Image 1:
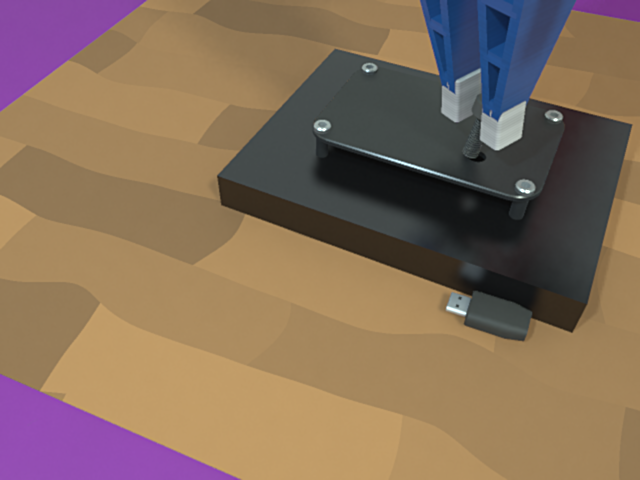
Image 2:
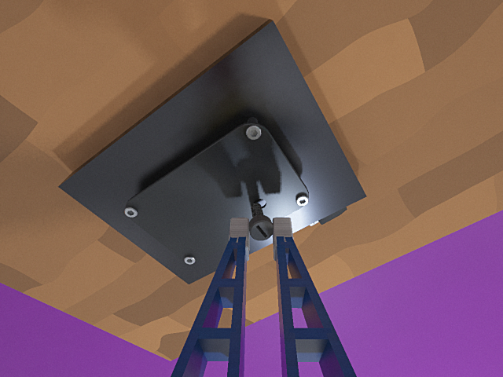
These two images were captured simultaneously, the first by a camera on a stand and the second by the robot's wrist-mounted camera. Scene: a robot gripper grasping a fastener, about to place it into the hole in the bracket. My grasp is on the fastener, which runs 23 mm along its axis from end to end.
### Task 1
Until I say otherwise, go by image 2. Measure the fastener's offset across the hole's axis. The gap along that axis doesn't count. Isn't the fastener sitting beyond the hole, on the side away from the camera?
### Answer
Yes

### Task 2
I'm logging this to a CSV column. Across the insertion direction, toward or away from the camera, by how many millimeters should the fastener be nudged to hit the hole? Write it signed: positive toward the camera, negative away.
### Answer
1.6

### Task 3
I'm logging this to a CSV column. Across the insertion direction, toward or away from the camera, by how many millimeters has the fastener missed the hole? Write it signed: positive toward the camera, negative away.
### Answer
-1.6

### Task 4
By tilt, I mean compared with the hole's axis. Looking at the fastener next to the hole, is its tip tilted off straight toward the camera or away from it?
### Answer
Its tip is tilted off away from the camera.

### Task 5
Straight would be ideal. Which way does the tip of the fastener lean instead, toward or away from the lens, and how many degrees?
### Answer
Away from the lens, 9°

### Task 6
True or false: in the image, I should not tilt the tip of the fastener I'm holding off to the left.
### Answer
True

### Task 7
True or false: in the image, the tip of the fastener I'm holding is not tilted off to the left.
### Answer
False

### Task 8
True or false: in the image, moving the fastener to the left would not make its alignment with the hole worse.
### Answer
False

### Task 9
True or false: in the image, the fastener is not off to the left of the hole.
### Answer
False
